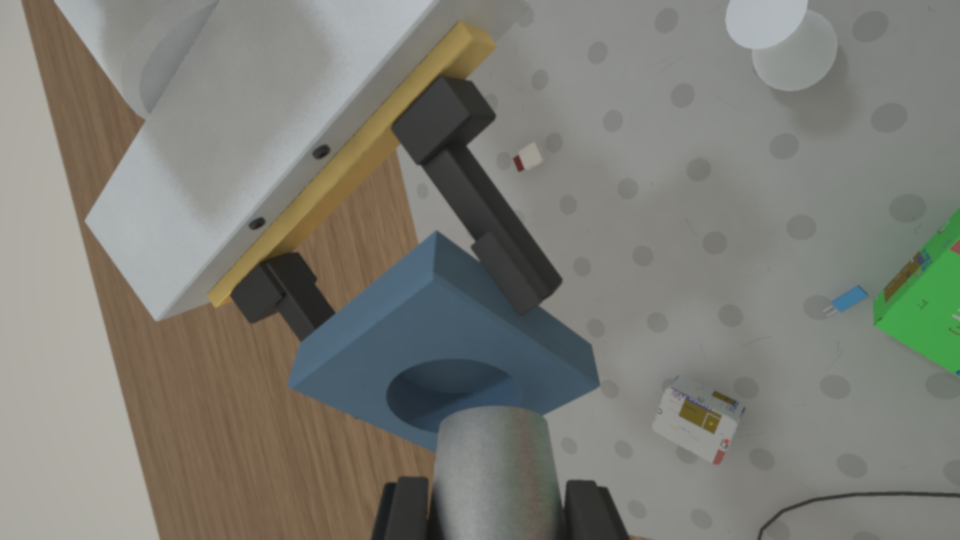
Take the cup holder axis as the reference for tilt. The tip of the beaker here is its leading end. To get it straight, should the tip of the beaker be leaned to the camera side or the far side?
Lean it 9° to the far side.

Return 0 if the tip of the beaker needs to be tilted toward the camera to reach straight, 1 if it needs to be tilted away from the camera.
1

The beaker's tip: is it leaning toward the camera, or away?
toward

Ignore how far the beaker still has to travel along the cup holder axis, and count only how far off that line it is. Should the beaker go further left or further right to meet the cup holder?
left
